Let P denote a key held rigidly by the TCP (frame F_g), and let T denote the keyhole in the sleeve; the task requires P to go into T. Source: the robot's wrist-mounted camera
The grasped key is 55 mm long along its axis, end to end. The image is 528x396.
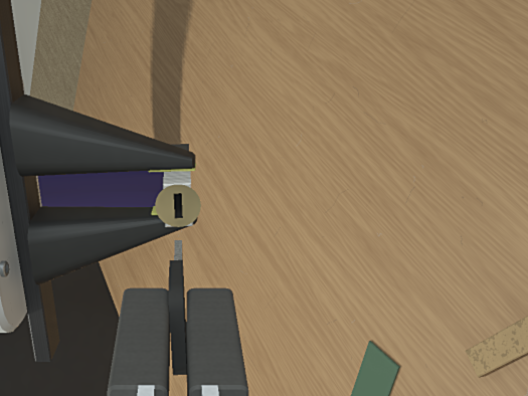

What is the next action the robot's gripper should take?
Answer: Tilt the key's back end 4° away from the viewer, pivoting on its tip. Move the key 10.0 mm toward the viewer. Then slide it straight in.
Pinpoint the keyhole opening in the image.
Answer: [178, 205]
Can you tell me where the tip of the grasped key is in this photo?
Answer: [179, 249]
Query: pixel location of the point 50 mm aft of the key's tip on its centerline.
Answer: [177, 328]
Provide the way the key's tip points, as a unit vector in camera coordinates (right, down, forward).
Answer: [0.01, -0.35, 0.94]
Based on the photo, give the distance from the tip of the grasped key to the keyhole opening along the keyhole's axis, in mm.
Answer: 9.2 mm
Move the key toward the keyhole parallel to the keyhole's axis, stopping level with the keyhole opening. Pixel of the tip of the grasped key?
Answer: [178, 236]
